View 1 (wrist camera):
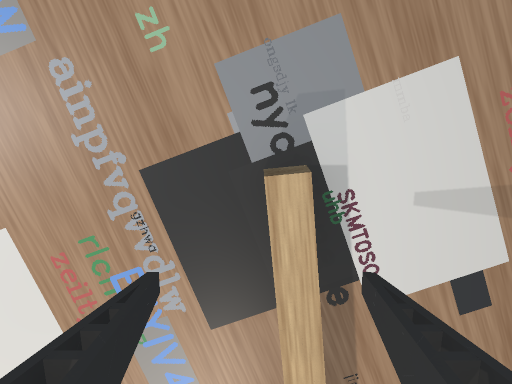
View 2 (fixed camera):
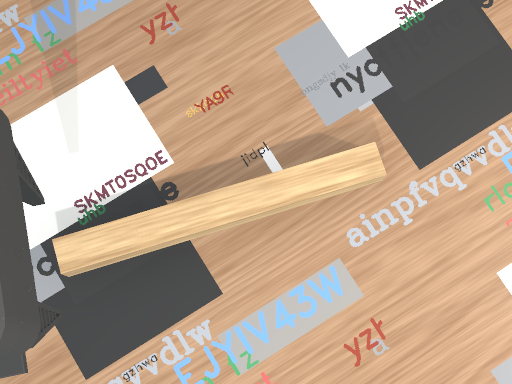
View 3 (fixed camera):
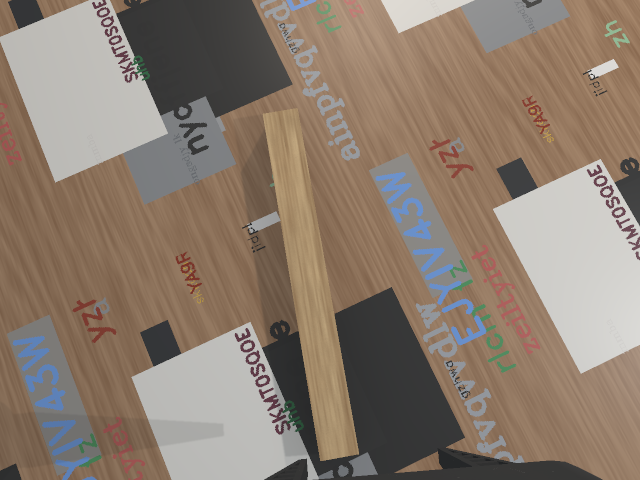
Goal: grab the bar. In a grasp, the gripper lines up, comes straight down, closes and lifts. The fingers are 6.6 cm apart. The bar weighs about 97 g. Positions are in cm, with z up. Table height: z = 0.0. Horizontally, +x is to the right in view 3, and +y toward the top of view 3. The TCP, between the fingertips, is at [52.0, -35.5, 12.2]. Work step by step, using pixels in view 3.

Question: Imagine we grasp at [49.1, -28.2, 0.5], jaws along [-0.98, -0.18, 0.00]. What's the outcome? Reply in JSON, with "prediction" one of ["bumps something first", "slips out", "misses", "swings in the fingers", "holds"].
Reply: Open fingertips: [272, 329] and [360, 313]
Their height above the table: 0.5 cm
Way in: clear.
The fingers overlap it by 1.9 cm from their tips.
Width at the pads: 2.6 cm
Once gripped, the pads press on it head-on.
Weight: about 97 g
Center of mass: [308, 276], 3.3 cm horizontally from the middle of where it's gripped
The pads can hold that.
Answer: {"prediction": "holds"}
